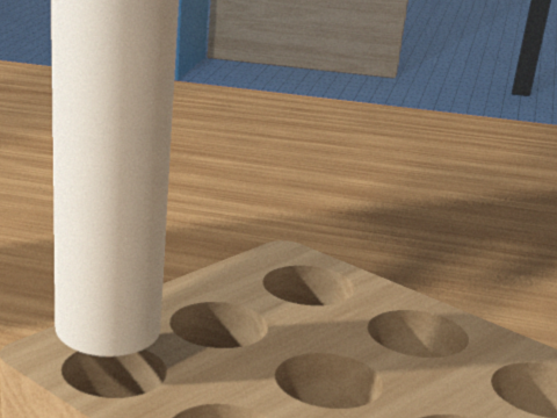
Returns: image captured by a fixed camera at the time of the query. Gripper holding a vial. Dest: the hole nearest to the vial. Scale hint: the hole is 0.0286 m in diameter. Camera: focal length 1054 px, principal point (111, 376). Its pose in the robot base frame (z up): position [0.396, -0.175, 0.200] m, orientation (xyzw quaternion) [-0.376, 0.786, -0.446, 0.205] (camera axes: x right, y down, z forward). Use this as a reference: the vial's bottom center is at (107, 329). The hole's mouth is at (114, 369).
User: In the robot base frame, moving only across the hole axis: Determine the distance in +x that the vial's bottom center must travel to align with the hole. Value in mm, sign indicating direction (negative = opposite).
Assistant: -3.9

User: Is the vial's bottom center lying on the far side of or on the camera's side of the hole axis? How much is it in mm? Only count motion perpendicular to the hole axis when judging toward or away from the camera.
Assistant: far side, 3.5 mm

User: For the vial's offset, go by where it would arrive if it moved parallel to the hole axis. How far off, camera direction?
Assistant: 3.5 mm too far from the camera.

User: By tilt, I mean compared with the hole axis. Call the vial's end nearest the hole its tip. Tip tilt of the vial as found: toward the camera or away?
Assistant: As found, the tip is tilted 3.8° away from the camera.

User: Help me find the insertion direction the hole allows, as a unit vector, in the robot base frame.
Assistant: [0.00, 0.00, -1.00]

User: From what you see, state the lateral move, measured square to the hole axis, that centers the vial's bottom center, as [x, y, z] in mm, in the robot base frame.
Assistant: [-3.9, 0.8, 0.0]

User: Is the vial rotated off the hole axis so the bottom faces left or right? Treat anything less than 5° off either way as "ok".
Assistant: ok

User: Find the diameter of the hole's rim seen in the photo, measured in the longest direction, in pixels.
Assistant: 106 px

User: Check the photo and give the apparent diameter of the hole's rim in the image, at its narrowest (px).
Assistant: 54 px

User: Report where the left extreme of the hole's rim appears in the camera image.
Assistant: (61, 369)

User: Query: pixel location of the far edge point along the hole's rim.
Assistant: (114, 343)

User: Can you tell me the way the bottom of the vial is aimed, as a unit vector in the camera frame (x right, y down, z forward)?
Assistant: [-0.02, 0.82, 0.57]

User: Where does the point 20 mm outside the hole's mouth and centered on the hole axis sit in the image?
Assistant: (115, 303)

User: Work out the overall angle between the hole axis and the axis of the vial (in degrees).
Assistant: 3.8°
